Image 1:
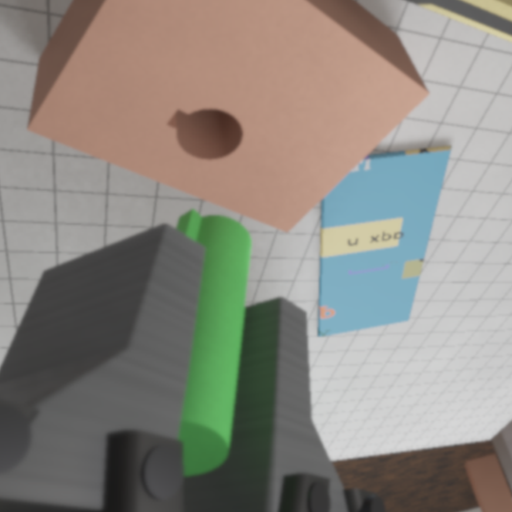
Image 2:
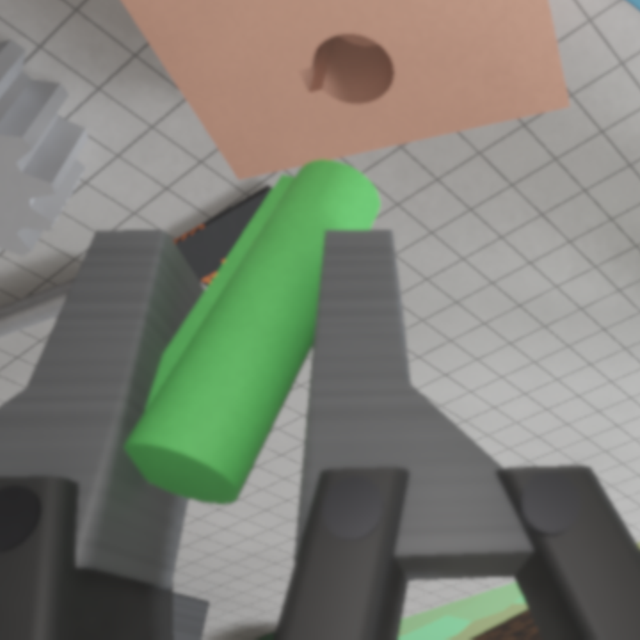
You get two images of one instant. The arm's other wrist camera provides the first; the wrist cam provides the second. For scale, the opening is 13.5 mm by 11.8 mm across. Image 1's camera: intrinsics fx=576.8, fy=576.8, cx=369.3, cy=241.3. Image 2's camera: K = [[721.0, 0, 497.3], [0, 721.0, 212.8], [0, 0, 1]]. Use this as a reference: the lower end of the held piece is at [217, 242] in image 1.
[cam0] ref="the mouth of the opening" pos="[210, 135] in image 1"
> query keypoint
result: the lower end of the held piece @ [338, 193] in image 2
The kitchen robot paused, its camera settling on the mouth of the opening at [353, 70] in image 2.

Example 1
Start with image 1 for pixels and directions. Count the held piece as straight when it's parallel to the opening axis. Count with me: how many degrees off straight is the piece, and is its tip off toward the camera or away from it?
11.2 degrees, away from the camera.
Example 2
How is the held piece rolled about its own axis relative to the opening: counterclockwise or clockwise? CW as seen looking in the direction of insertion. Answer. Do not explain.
Clockwise
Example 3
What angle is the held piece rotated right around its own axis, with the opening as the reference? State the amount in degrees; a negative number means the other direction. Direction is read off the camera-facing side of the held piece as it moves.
16.0
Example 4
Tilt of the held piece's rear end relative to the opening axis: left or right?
Left
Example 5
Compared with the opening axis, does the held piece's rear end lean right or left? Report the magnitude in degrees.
Left, 10.8 degrees
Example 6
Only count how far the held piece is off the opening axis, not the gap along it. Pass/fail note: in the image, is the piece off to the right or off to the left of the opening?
Off to the left
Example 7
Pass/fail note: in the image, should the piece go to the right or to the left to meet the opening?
To the right
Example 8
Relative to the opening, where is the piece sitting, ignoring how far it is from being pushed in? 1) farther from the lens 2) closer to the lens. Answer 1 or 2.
1
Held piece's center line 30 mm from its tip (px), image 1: [187, 400]
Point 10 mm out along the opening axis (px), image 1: [215, 172]
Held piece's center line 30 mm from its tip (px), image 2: [216, 410]
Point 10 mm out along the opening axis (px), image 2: [345, 110]
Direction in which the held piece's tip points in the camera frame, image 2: [0.22, -0.69, 0.69]
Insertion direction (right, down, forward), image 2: [-0.04, -0.69, 0.72]
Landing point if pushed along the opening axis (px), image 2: [357, 80]
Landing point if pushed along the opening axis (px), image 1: [204, 141]
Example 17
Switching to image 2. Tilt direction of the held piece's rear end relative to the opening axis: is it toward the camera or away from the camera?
Away
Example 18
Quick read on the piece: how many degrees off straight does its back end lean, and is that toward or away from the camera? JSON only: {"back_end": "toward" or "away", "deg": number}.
{"back_end": "away", "deg": 5.9}
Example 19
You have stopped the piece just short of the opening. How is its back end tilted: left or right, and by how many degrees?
Left, 14.4°
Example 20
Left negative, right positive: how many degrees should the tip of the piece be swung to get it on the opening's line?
-14.4°
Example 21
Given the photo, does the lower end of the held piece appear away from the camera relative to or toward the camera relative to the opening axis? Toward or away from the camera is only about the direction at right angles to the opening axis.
Away
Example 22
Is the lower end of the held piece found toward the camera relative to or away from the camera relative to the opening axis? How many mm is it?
Away, 1.6 mm
